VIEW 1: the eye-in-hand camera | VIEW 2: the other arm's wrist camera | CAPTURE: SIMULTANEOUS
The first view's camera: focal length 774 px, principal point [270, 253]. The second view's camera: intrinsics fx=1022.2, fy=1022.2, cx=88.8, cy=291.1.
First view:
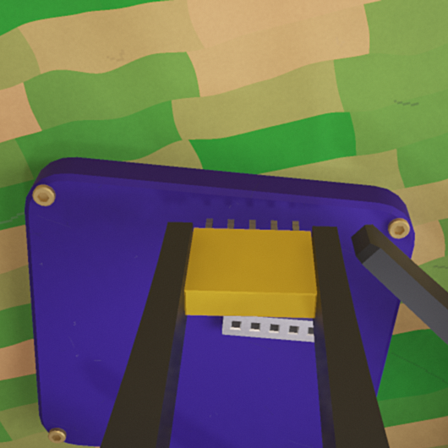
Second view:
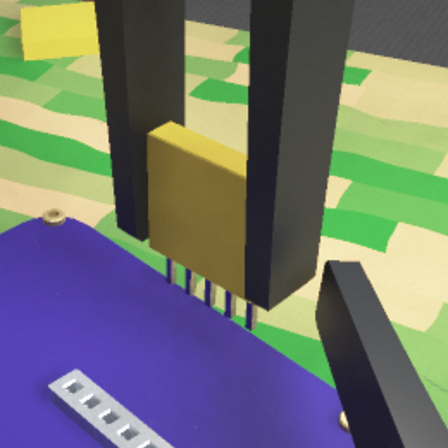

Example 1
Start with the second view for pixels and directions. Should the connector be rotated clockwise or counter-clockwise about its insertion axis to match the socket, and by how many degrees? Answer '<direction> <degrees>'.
clockwise 4

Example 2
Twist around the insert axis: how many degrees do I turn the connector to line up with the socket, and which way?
4°, clockwise

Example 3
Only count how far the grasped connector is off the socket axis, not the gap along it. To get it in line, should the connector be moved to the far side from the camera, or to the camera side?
To the camera side, 28 mm.

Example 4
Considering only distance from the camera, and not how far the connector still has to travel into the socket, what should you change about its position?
Move it closer to the camera

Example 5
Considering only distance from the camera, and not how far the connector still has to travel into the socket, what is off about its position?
It is too far from the camera

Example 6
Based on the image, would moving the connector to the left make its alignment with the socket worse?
No

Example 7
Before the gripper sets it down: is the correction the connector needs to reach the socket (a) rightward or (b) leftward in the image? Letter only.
b
